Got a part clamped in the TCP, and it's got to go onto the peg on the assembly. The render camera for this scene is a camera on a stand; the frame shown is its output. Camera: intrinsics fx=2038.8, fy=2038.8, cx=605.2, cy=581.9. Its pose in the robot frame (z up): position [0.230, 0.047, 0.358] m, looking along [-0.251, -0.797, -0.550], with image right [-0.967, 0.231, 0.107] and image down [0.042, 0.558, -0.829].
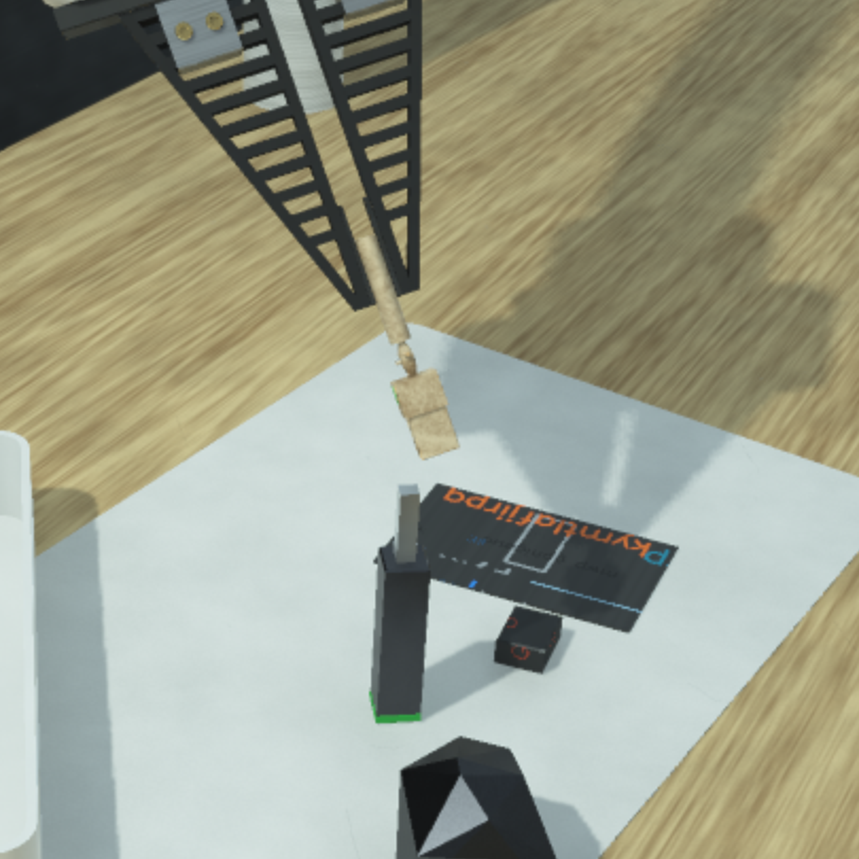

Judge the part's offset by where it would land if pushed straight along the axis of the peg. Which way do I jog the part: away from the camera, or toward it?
toward
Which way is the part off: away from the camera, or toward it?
away
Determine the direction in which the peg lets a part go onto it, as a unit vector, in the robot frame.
[0.00, 0.00, -1.00]
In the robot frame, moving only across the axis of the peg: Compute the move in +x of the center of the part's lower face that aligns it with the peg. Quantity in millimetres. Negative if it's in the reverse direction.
9
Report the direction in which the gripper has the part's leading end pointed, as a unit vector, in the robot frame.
[-0.31, 0.43, -0.85]
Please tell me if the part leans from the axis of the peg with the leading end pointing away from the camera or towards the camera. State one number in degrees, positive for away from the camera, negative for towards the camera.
-23
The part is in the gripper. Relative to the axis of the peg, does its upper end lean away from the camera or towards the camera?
Away
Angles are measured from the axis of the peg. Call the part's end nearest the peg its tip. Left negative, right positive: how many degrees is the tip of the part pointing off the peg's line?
23°
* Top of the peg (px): (408, 489)
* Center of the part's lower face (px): (439, 452)
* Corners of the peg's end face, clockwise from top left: (397, 484), (417, 484), (420, 494), (400, 494)
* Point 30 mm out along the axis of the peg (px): (415, 390)
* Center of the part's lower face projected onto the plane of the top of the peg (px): (437, 479)
